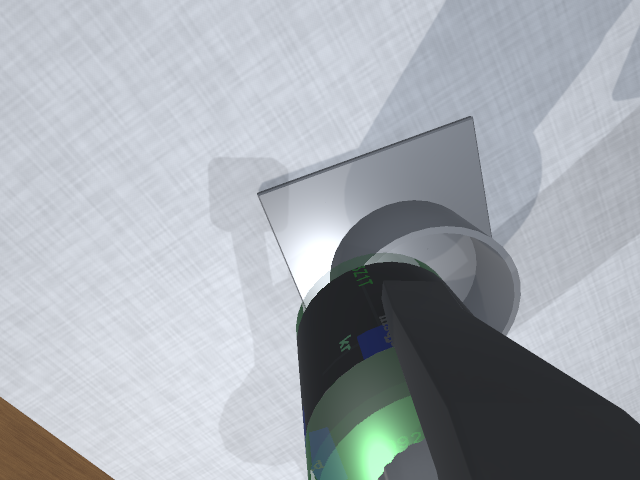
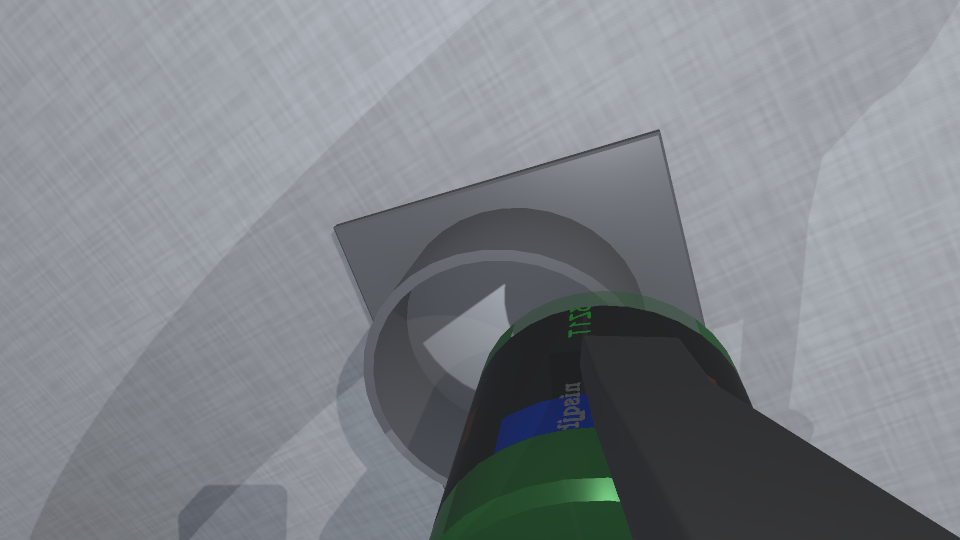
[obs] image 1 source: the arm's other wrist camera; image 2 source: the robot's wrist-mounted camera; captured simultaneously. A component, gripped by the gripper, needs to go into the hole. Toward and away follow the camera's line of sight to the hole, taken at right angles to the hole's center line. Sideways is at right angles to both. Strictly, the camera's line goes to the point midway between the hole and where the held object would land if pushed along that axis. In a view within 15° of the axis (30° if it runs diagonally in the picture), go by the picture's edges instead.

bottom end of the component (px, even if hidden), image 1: [374, 322]
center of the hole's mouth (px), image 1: [432, 312]
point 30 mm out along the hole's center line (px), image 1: [466, 361]
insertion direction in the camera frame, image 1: [-0.11, -0.38, 0.92]
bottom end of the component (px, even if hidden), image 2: [605, 404]
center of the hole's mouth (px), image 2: [504, 388]
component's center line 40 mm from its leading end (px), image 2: [610, 527]
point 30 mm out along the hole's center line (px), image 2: [486, 465]
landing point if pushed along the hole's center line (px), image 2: [605, 396]
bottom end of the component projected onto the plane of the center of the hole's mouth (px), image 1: [372, 317]
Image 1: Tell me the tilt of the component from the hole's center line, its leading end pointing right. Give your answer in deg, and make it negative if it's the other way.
0.0
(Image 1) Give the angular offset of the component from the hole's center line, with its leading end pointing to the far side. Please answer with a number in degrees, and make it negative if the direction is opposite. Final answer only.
0.0
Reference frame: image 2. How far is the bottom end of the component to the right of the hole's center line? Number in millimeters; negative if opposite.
25.5
